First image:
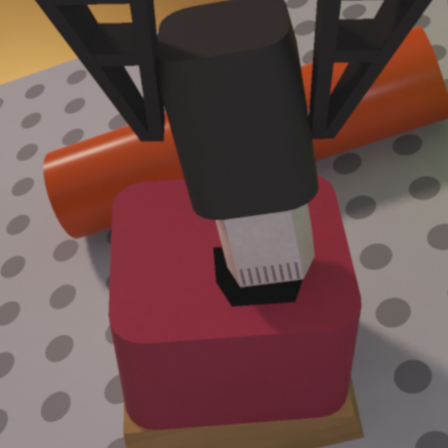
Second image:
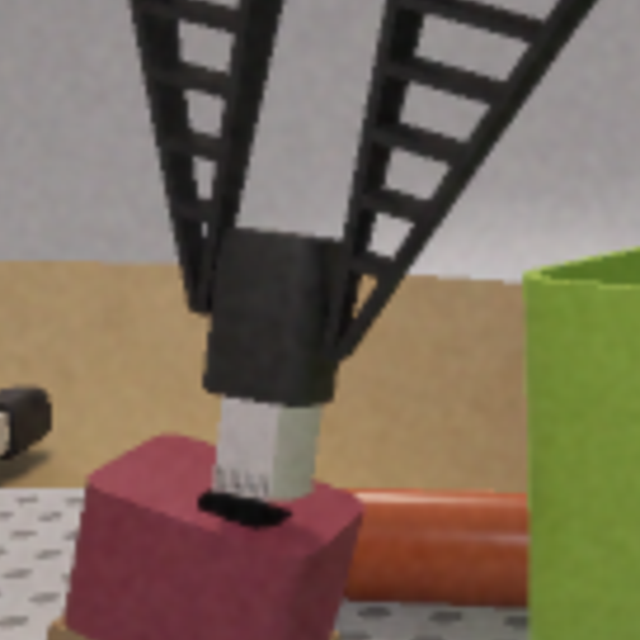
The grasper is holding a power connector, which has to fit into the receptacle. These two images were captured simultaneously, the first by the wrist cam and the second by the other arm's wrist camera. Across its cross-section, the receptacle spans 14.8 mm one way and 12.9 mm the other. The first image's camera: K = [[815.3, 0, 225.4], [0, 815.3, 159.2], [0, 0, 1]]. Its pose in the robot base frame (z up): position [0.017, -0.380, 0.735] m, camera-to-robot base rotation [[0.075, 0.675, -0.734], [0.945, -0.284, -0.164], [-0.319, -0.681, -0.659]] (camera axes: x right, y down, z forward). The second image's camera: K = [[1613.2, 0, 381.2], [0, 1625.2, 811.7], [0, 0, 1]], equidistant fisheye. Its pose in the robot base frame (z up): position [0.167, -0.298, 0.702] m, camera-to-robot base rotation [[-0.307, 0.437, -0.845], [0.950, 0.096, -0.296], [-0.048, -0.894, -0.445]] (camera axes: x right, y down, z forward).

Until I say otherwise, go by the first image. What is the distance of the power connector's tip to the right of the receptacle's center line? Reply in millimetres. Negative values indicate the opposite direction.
2
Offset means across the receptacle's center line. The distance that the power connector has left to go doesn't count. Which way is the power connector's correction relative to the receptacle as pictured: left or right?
Left
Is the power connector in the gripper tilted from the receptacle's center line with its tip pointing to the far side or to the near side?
Near side
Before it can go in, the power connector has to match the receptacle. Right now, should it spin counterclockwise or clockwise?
counterclockwise
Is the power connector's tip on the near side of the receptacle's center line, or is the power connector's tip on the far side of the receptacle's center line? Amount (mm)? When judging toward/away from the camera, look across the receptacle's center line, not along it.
0 mm
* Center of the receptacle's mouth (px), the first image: [259, 273]
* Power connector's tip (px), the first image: [270, 257]
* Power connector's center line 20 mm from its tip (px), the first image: [250, 159]
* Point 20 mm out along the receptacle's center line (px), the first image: [260, 188]
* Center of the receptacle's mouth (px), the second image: [241, 508]
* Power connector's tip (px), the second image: [256, 491]
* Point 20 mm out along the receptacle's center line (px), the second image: [267, 396]
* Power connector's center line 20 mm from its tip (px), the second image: [271, 371]
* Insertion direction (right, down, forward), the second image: [-0.24, 0.82, 0.51]
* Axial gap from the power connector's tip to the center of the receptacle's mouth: 4 mm
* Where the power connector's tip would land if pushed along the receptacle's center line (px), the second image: [251, 512]
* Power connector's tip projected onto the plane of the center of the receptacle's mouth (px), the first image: [270, 271]
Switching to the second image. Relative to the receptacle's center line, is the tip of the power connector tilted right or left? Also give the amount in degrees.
Right, 6.4°
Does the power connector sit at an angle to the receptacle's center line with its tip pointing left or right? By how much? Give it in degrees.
Right, 6.4°
